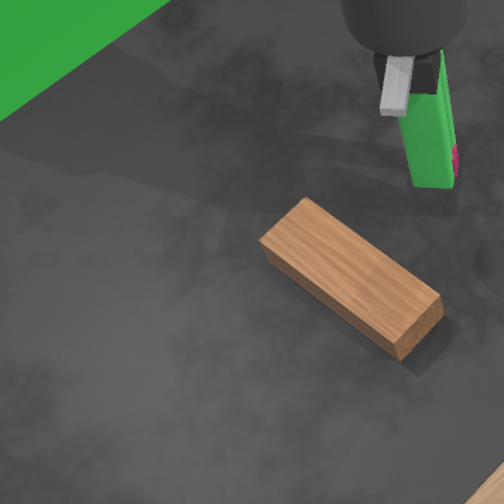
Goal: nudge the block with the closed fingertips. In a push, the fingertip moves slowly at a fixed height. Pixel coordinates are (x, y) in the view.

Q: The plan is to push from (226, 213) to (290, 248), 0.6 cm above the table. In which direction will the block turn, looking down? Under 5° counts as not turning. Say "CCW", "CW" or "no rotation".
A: no rotation
